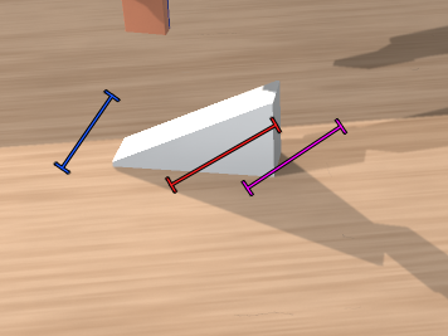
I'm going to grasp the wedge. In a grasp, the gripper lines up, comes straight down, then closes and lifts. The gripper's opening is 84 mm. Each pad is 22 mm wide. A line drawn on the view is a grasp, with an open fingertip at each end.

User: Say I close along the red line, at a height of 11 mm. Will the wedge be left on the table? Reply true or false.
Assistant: false
